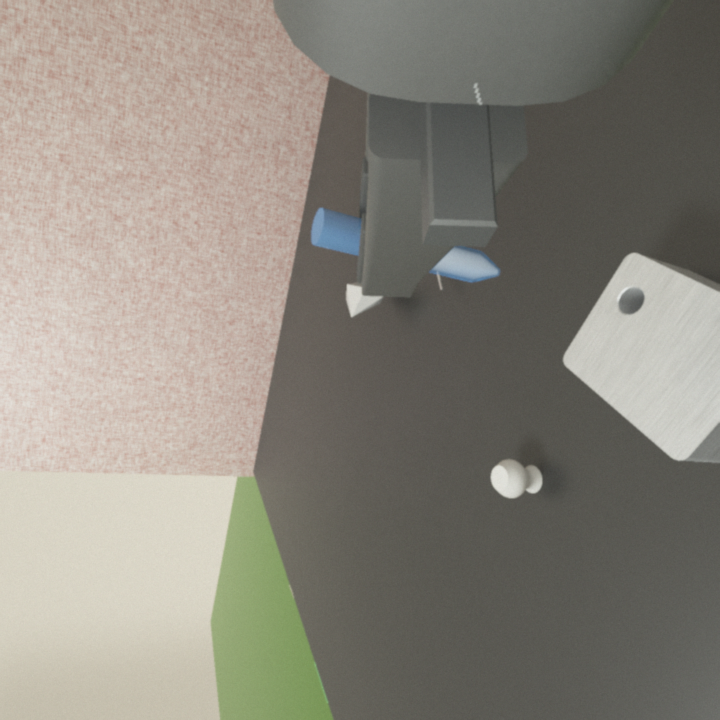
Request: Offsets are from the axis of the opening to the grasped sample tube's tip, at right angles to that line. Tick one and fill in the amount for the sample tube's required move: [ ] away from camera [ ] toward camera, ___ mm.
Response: Away from camera, 1.9 mm
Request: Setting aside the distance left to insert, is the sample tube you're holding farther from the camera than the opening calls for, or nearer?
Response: Nearer
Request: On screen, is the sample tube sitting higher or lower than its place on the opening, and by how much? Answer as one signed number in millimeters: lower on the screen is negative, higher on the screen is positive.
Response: -2.2 mm
